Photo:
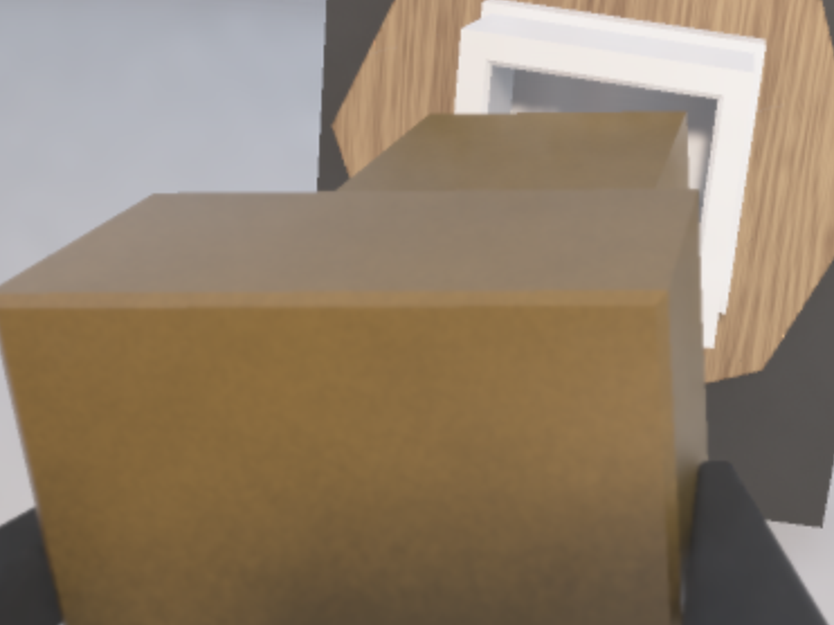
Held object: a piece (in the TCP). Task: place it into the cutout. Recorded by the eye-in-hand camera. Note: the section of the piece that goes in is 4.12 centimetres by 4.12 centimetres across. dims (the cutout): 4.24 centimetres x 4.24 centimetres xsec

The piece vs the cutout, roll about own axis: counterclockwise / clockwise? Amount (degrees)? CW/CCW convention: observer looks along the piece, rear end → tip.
counterclockwise, 9 degrees

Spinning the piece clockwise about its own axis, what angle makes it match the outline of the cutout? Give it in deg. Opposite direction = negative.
9

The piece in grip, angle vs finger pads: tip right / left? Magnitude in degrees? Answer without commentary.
right, 2 degrees

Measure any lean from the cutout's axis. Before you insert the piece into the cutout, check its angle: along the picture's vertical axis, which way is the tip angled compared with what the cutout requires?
Up

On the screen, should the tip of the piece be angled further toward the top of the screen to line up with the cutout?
No

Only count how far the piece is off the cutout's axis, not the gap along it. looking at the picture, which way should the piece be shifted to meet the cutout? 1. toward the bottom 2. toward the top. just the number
1

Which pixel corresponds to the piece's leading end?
[566, 237]

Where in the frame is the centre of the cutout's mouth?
[591, 194]

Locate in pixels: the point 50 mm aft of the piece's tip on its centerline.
[503, 347]

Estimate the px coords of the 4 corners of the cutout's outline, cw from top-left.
[490, 65], [717, 99], [687, 315], [471, 284]

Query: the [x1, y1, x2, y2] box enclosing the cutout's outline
[471, 65, 717, 315]

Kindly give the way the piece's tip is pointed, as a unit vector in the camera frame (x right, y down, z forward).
[0.04, -0.36, 0.93]

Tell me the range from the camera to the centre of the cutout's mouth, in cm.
27.1 cm

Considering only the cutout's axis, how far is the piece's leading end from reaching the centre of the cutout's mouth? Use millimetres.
Can't tell exactly from nearly end-on: roughly 25 to 53 mm. A side view would settle it.

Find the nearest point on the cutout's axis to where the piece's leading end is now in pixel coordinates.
[565, 244]

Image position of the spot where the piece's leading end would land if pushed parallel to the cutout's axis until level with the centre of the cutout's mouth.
[592, 187]

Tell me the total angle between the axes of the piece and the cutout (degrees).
3 degrees
